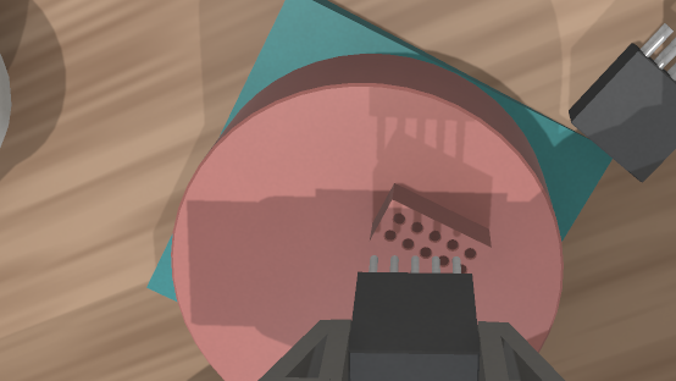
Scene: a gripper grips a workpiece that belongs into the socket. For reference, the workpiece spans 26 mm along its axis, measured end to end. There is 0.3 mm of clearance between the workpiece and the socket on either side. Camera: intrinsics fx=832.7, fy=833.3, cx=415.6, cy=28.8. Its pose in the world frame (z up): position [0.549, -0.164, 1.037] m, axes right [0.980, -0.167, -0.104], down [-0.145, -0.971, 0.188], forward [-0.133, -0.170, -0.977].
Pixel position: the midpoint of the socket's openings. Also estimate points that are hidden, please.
(430, 244)

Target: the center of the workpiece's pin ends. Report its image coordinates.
(415, 268)

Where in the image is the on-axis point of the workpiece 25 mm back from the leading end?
(413, 369)

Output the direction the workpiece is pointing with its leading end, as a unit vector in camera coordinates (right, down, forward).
[0.01, -0.31, 0.95]

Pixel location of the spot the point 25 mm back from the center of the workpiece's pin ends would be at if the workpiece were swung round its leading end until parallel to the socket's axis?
(409, 357)

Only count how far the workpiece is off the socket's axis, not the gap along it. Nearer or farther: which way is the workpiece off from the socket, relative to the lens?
Farther

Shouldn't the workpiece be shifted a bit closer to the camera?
Yes

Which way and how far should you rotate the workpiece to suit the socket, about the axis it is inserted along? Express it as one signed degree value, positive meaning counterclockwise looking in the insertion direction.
-26°

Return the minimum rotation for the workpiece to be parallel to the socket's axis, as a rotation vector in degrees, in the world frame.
[-5, 0, 0]

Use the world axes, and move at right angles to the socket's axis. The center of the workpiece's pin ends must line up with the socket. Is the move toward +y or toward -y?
+y

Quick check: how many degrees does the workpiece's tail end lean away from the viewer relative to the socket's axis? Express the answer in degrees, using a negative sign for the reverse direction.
+5

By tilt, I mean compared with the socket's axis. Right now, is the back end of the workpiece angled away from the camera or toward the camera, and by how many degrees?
Away from the camera, 5 degrees

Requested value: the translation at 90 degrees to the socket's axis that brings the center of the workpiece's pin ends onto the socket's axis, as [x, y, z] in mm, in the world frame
[2.9, 1.6, -0.1]

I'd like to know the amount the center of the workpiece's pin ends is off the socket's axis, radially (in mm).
3.3 mm
